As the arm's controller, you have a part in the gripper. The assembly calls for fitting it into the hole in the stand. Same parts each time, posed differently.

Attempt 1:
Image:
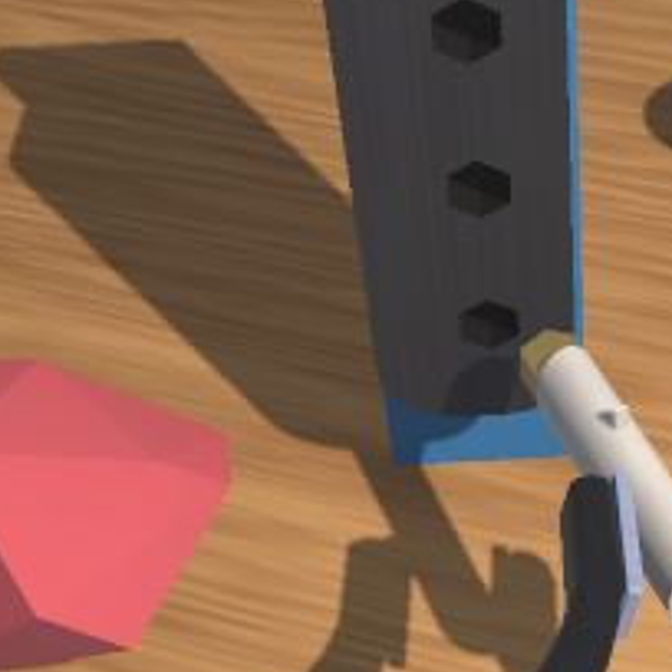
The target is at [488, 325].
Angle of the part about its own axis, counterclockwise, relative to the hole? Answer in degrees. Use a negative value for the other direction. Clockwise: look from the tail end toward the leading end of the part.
-2.0
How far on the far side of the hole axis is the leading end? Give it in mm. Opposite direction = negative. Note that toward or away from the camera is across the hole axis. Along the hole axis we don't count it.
-6
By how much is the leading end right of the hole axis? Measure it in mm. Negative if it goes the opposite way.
8
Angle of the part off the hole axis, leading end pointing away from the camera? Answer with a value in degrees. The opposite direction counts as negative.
0.1
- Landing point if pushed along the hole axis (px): [541, 293]

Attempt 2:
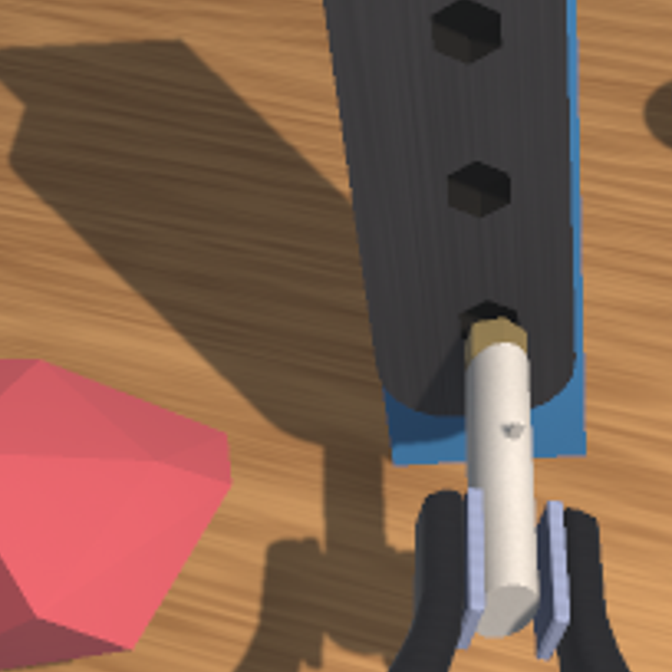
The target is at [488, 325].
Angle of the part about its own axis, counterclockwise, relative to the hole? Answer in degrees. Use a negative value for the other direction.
-17.8
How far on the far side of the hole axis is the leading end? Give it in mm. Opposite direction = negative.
1
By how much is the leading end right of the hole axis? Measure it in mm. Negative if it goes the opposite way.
1
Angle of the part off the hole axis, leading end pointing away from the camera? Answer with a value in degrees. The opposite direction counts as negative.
-7.7
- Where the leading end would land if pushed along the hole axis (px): [495, 329]

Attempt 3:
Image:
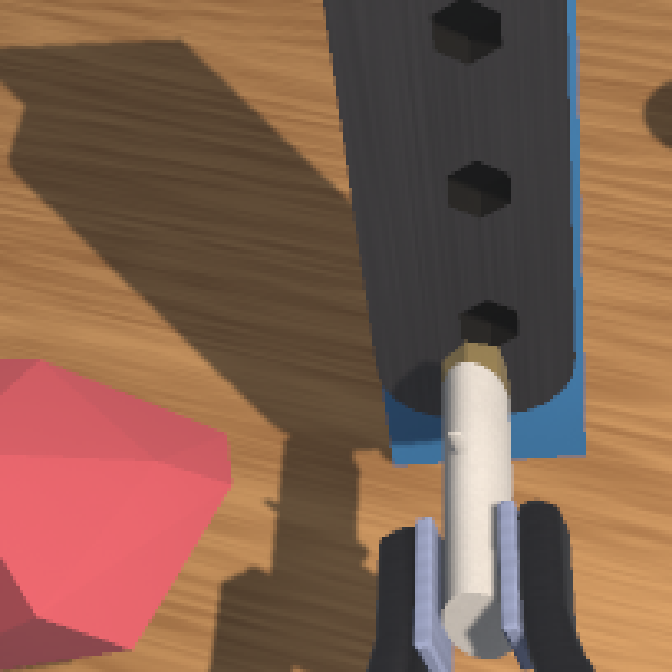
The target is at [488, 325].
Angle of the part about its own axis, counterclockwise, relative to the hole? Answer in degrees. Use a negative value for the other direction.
13.1
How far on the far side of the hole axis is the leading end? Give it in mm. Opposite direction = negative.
-2
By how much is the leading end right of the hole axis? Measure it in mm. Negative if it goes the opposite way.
-2
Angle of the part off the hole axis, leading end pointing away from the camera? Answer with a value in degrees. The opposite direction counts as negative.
0.0
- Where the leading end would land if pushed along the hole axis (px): [474, 318]

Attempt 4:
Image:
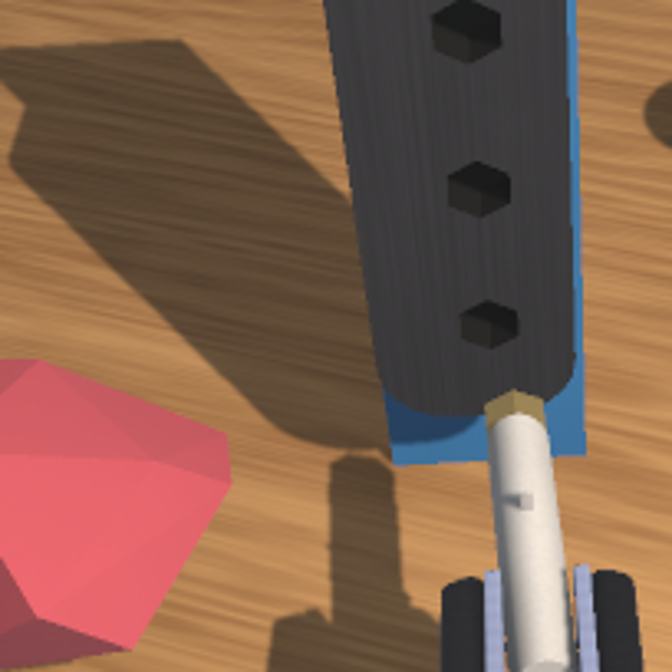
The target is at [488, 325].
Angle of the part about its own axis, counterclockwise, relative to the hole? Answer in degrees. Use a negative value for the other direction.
0.1
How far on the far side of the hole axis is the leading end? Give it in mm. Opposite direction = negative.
1
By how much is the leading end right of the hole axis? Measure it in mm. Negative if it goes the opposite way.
3
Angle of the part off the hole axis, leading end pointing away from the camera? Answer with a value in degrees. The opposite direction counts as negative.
-1.8
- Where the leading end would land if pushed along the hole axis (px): [510, 330]

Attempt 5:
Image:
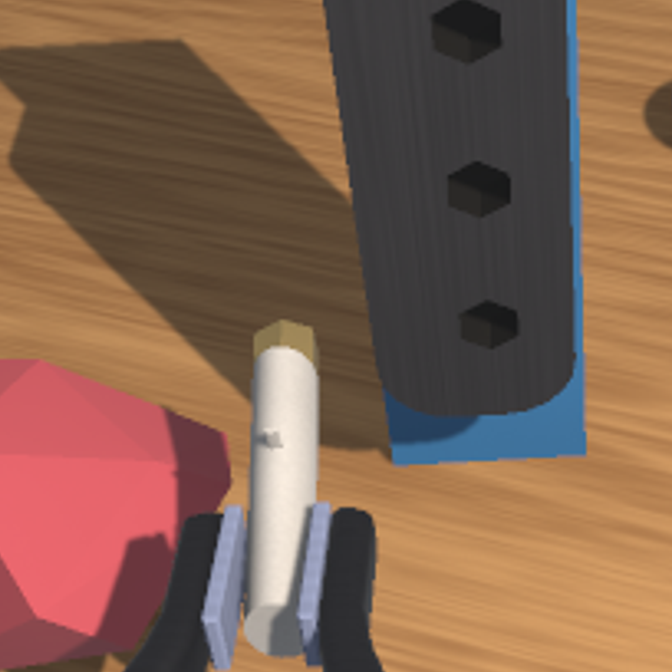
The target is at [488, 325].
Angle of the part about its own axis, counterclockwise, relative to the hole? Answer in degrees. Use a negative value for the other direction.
0.0
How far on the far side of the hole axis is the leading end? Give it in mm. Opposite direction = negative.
-3
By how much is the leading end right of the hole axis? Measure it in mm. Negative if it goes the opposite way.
-31
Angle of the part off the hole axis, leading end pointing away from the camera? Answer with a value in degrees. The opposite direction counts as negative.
-7.9
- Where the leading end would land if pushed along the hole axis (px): [290, 301]

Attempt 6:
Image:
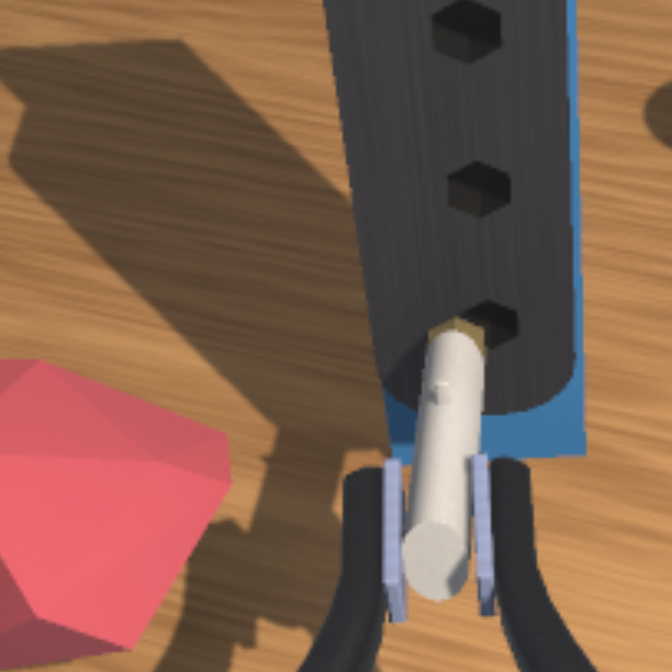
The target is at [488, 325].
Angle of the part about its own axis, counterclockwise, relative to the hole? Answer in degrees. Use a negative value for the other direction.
-0.3
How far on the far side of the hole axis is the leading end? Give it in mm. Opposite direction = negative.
3
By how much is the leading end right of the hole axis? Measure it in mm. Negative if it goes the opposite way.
-5
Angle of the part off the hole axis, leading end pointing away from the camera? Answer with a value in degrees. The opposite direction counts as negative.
6.5
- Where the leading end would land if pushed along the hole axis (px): [457, 338]

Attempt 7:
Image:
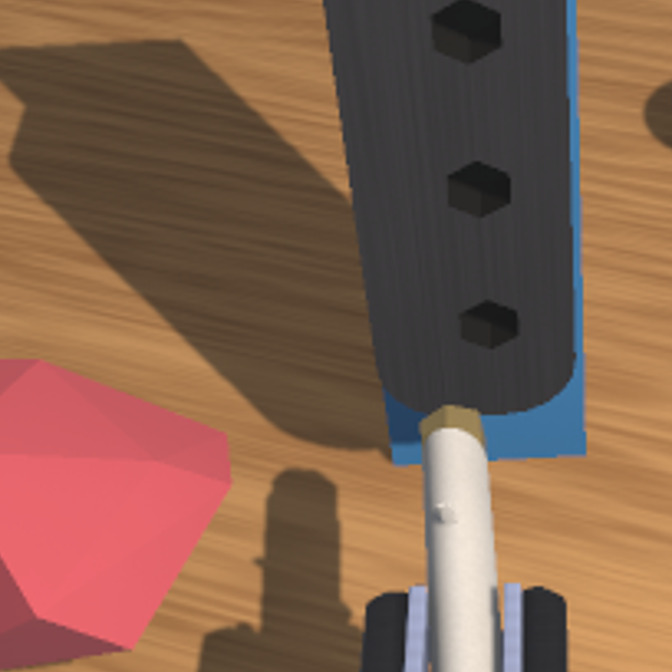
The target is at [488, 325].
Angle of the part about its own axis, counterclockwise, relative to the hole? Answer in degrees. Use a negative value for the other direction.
7.7
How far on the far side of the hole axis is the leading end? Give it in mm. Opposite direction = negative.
0
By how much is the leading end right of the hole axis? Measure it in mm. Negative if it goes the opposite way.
-6
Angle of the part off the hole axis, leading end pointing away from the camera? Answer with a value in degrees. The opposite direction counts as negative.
0.0
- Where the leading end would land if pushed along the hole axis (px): [452, 327]

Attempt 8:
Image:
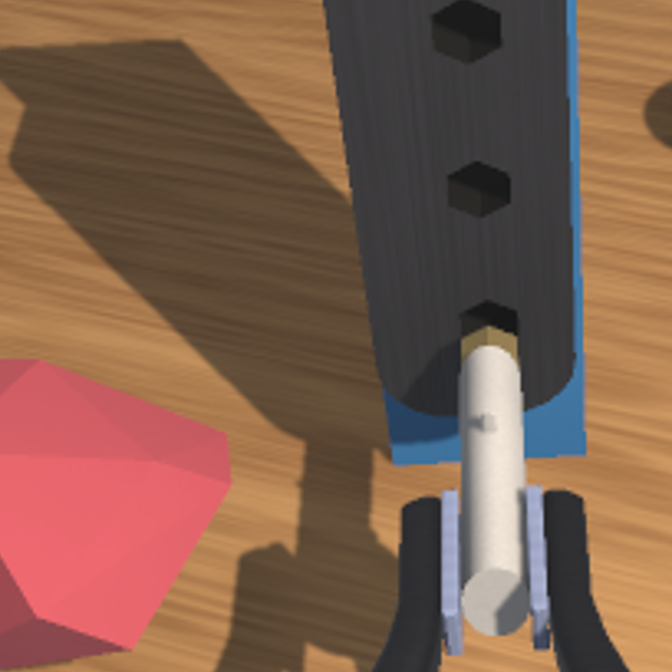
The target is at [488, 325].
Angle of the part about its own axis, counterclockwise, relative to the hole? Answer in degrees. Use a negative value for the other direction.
0.0
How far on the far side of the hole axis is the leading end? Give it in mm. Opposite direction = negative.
0
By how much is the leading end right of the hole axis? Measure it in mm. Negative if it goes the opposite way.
0
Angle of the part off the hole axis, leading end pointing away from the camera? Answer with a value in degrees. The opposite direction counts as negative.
0.0
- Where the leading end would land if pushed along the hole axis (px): [488, 325]
